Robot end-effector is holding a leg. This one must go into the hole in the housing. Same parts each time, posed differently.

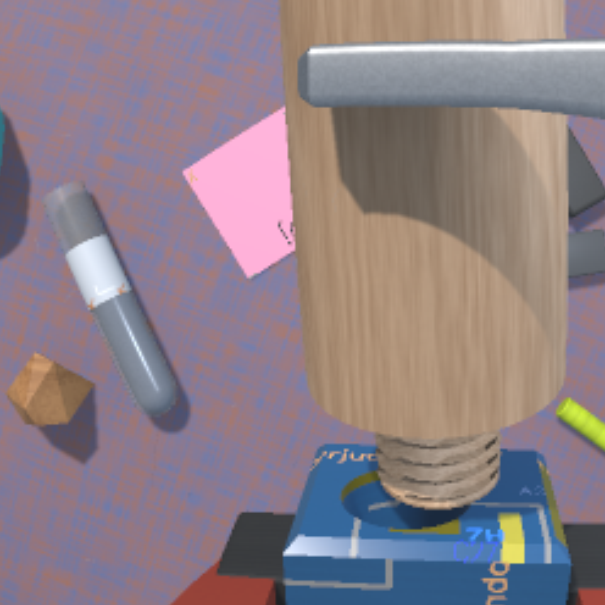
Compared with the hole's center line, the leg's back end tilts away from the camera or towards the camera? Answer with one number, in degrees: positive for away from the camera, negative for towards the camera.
-10
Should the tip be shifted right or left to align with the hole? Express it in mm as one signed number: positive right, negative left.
-4.2
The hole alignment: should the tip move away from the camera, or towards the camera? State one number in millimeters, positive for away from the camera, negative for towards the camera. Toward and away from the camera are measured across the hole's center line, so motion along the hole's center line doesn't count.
1.2
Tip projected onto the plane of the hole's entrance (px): [438, 501]

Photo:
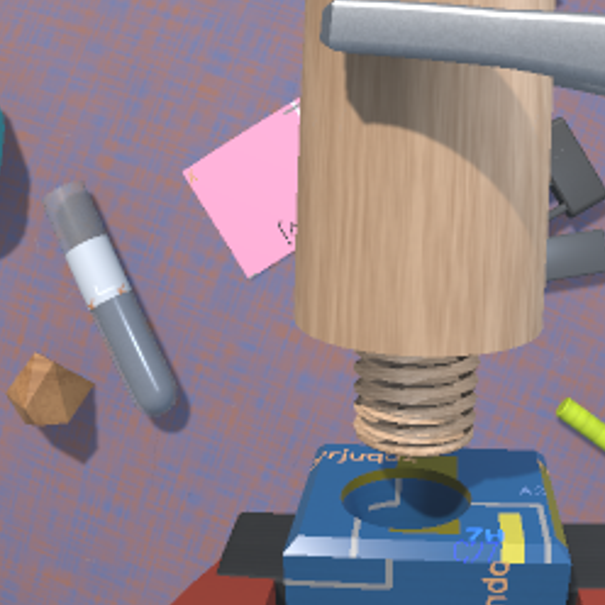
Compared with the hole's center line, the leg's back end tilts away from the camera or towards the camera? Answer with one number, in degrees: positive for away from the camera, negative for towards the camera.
0
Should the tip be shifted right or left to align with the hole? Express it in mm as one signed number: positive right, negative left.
-0.9
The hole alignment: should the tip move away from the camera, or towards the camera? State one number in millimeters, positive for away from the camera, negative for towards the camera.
-2.4
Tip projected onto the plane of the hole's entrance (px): [412, 488]

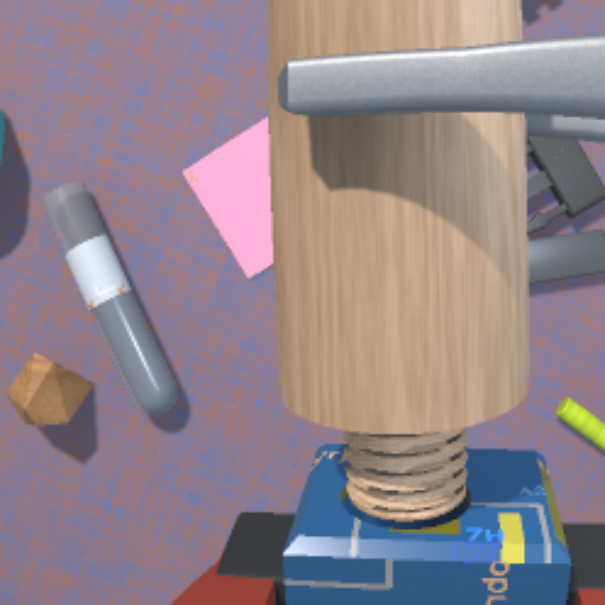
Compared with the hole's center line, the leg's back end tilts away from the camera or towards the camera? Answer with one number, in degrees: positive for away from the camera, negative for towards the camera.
-1
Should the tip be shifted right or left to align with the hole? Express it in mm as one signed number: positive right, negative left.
-0.2
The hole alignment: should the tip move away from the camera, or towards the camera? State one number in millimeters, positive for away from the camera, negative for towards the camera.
0.1
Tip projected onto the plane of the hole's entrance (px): [407, 496]

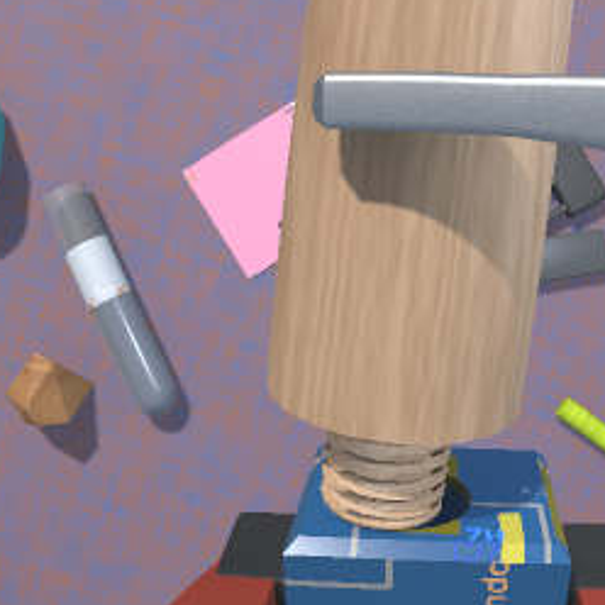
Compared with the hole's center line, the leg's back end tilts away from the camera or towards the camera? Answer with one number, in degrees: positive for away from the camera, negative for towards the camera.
-2
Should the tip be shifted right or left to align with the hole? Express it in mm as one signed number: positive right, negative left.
3.2
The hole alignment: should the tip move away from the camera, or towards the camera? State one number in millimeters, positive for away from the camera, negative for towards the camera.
2.6
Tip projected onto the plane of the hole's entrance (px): [381, 505]

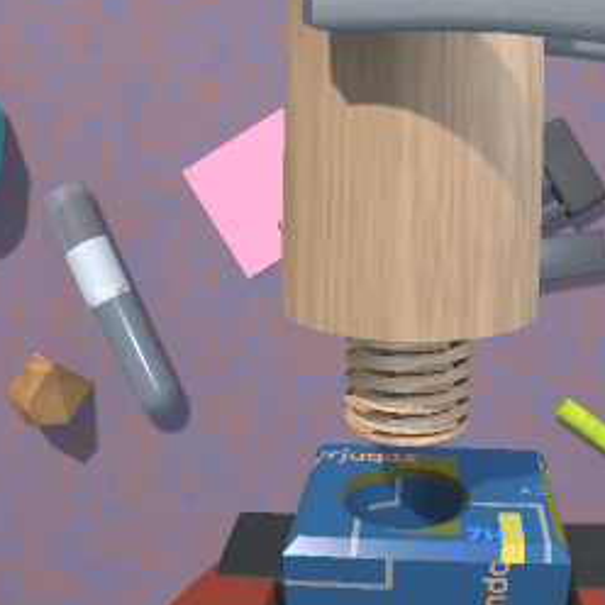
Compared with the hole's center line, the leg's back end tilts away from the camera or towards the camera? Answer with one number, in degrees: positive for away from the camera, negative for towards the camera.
0
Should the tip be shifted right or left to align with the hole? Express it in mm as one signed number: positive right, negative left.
0.0
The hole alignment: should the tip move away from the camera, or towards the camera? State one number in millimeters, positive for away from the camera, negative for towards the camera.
0.0
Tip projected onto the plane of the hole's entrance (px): [406, 496]

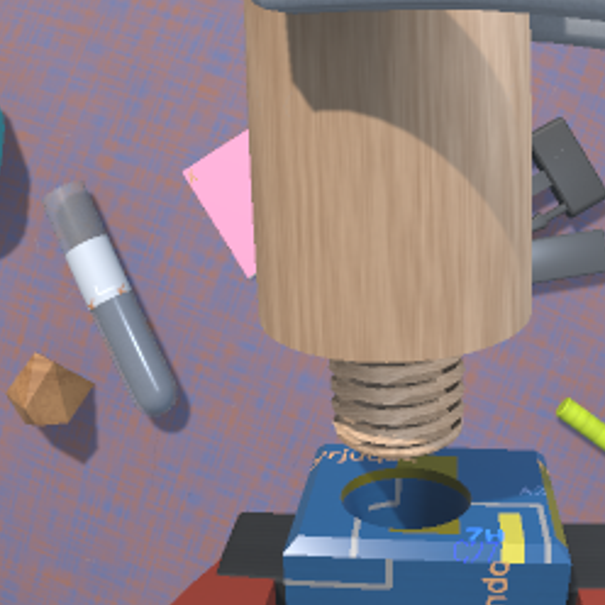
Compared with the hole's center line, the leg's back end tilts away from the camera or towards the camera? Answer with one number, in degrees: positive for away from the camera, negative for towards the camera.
-6
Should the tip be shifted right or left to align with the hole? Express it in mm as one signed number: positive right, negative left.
1.0
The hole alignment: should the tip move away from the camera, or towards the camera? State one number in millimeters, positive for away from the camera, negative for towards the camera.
4.4
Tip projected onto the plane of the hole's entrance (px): [397, 512]

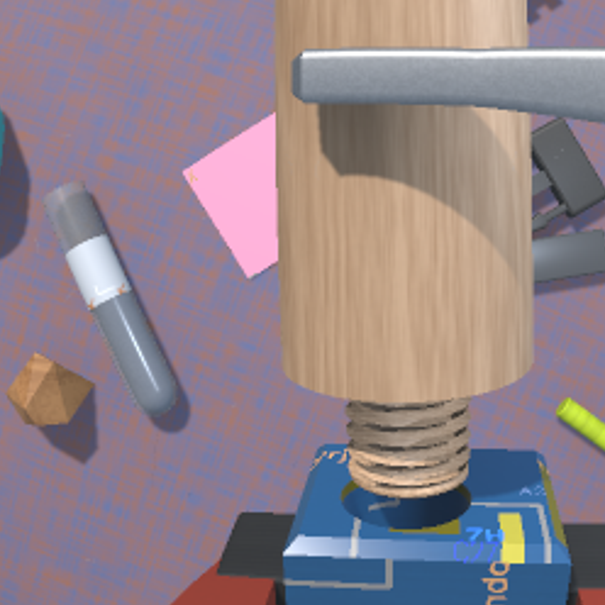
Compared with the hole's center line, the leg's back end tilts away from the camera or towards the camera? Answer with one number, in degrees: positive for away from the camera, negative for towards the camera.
0
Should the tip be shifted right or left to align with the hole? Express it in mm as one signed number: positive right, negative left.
-0.4
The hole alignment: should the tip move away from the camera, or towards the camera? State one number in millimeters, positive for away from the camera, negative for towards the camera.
0.1
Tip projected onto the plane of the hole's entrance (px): [408, 496]

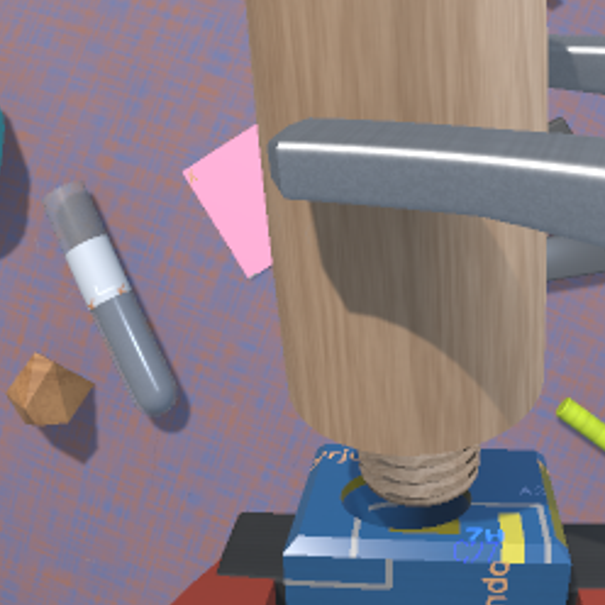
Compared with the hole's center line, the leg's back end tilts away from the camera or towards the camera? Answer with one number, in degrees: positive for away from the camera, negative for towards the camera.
-17
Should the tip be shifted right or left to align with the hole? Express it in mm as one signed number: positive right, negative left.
-1.8
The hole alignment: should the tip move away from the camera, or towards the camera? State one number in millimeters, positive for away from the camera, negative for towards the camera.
-1.3
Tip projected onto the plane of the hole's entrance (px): [419, 491]
